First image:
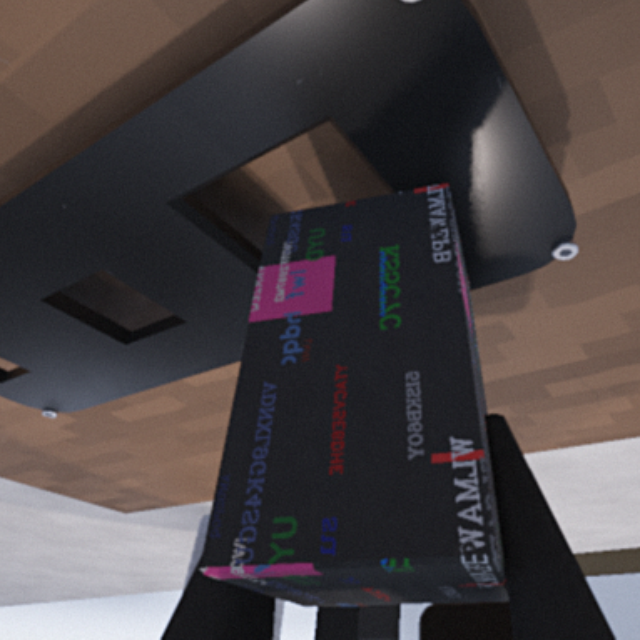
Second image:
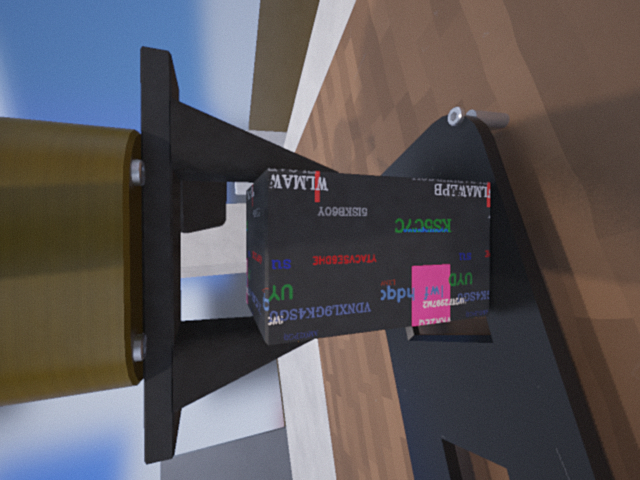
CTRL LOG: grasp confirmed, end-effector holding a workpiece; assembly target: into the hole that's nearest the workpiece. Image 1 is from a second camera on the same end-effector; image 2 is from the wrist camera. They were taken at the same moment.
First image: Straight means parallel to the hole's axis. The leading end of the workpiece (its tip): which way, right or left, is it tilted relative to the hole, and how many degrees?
Left, 3°
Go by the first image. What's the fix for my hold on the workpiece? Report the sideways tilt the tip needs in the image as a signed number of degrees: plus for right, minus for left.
3°
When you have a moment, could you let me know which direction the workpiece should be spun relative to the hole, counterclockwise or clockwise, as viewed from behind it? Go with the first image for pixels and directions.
Counterclockwise
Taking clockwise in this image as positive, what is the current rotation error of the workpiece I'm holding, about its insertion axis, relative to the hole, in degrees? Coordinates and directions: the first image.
+19°
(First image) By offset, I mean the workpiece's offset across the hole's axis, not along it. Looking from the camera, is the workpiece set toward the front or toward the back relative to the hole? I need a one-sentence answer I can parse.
It is set toward the back.
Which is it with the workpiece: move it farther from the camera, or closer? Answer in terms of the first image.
Move it closer to the camera, 4.7 mm.
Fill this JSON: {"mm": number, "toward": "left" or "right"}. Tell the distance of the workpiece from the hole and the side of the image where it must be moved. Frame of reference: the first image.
{"mm": 16.3, "toward": "left"}
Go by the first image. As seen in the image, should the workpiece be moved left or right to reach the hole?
Left
